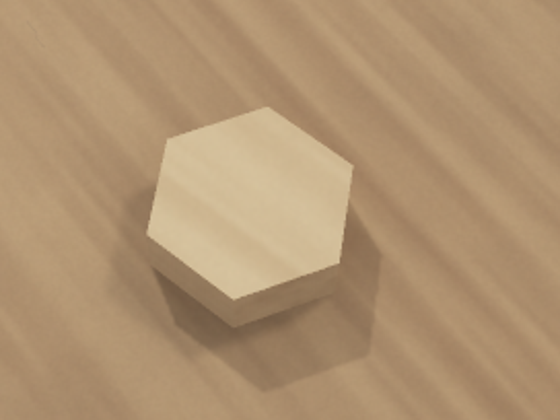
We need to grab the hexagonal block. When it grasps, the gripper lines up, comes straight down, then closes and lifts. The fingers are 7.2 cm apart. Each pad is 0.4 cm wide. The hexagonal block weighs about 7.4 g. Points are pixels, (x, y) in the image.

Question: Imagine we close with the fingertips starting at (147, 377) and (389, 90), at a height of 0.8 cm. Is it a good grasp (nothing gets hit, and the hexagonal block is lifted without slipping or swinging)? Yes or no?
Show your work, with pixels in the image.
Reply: Way in: clear.
The fingers overlap it by 0.5 cm from their tips.
Width at the pads: 3.3 cm
Once gripped, the pads press on it head-on.
Weight: about 7.4 g
Center of mass: (250, 215), 0.5 cm horizontally from the middle of where it's gripped
The pads can hold that.
Answer: Yes
